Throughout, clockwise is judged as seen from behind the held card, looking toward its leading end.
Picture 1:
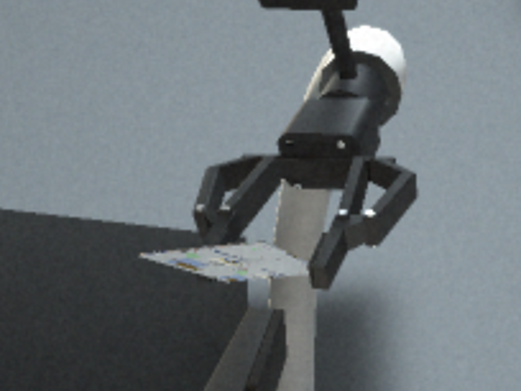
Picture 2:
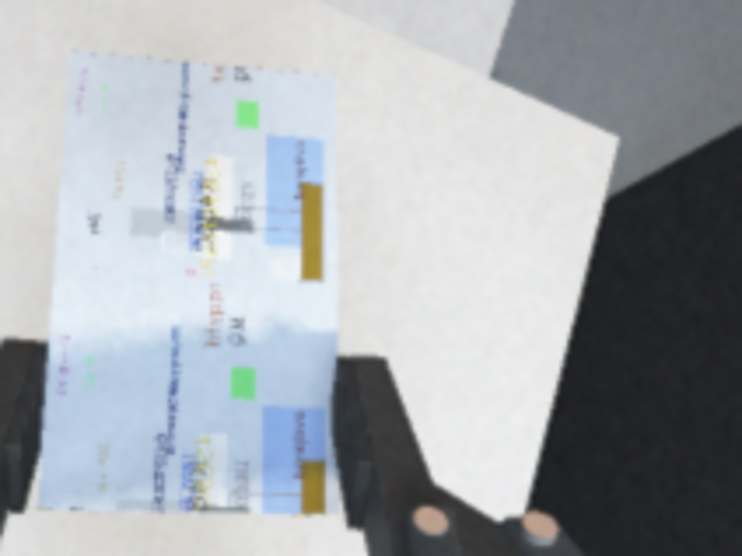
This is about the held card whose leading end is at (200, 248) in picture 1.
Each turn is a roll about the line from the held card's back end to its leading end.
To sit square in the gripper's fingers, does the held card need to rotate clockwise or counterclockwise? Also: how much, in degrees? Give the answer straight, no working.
Counterclockwise, 8°
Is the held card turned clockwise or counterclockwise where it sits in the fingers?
Clockwise
